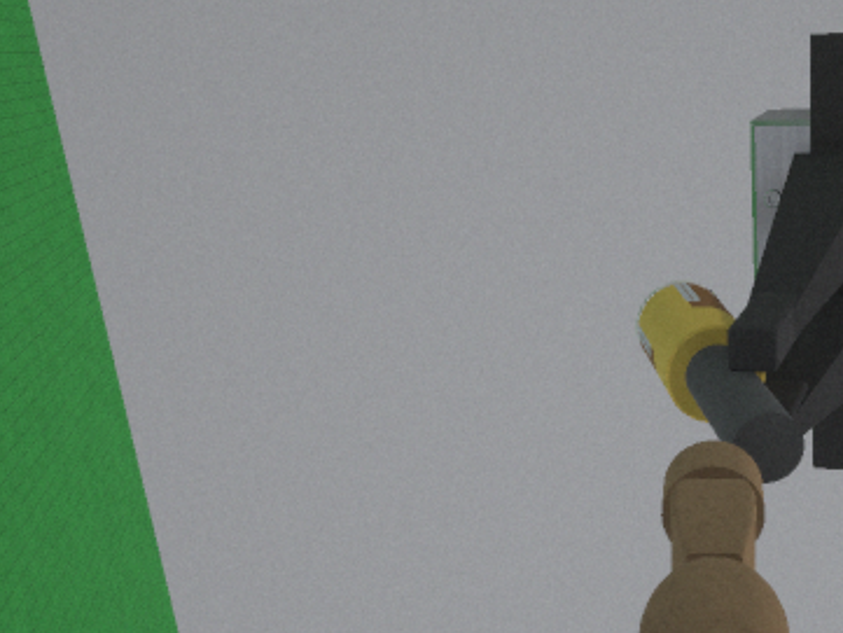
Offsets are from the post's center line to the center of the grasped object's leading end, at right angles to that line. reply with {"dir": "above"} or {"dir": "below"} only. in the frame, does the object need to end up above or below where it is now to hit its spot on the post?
{"dir": "above"}

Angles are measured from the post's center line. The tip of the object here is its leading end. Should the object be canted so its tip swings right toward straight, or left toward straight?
Left

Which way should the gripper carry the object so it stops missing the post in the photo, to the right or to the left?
It should carry it to the right.

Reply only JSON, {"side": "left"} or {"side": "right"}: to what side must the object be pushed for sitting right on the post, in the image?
{"side": "right"}

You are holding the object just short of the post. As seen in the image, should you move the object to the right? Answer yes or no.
Yes
